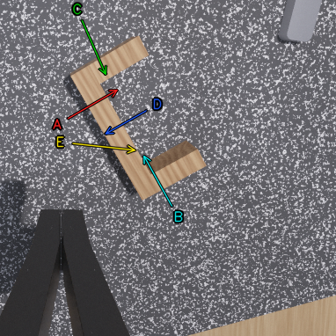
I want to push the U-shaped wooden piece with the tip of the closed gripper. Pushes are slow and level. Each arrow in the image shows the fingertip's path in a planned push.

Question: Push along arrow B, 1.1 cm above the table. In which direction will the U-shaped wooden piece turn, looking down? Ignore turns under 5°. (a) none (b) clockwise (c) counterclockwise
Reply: a

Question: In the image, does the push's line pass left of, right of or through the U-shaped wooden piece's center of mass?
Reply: Through it

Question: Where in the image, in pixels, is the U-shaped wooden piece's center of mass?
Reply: [127, 124]

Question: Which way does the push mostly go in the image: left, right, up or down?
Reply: up

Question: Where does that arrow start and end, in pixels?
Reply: From [171, 206] to [144, 156]
